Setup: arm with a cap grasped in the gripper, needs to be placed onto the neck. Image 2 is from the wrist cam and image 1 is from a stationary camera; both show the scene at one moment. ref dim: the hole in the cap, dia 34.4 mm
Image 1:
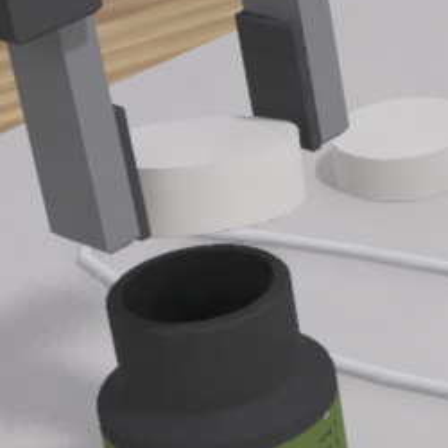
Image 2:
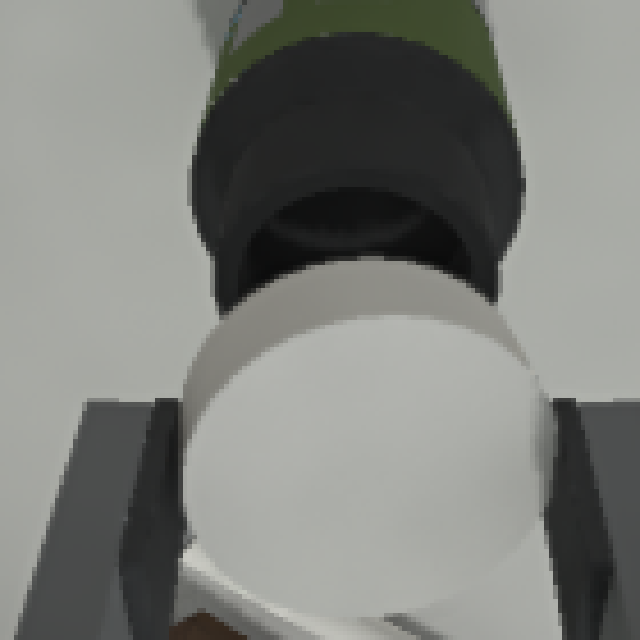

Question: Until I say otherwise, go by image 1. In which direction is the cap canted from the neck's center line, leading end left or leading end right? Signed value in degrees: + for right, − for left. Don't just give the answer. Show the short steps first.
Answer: Leading end at (200, 208)
10 mm back along its center line: (193, 153)
If it were straight, that would be at (190, 157)
The difference has a component of 2.8 px right
At about 5.76 px/mm, that's 2.8 / 5.76 = 0.5 mm
Its rear end leans asin(0.5 / 10) = 3° that way, so its leading end points left
Final answer: -3
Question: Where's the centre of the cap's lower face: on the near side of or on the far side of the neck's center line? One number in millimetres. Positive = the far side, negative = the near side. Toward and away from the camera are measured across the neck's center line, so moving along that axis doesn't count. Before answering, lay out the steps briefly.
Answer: Image 1: leading end at (200, 208), neck at (197, 285)
Image 2: leading end at (356, 413), neck at (356, 290)
Let g be the gap along the axis, d the offset away from image 1's camera, and s the offset to the right in image 1
s ≈ 2.8 mm
In image 1 it looks 13.4 mm out along the axis: 0.89 g + 0.46 d = 13.4
In image 2 it looks 13.4 mm out along the axis: 0.57 g - 0.66 d + 0.48 s = 13.4
Solving: g = 16.9 mm, d = -3.6 mm
Final answer: -3.6
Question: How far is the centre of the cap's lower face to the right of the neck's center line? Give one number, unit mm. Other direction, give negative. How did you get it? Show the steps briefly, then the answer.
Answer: Leading end at (200, 208), neck at (197, 285)
Gap along the axis ≈ 16.9 mm
Pushed straight on, it lands at (215, 291)
Its miss has a component of 15.7 px right
Scale that way ≈ 5.58 px/mm
Offset = 15.7 / 5.58 = 2.8 mm
Final answer: 2.8
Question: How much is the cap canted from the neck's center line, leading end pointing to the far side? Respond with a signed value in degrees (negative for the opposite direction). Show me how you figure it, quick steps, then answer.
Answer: If it were straight, the cap would be seen about 65° from end-on
It's seen about 76° from end-on
Its rear end leans 76 - 65 = 11° to the far side, so its leading end points to the near side
Final answer: -11
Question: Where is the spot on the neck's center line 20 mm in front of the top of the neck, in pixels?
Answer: (179, 186)
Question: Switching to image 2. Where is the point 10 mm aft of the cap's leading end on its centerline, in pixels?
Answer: (371, 468)
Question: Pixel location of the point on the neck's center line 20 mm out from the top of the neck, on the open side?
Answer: (354, 400)
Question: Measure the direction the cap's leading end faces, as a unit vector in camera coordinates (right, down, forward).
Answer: [-0.15, -0.27, 0.95]
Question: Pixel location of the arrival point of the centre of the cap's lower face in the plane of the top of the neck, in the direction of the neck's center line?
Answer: (357, 321)
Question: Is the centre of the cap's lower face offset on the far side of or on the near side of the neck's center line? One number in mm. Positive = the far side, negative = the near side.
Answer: 4.5
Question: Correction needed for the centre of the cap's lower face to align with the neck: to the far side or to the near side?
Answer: near side
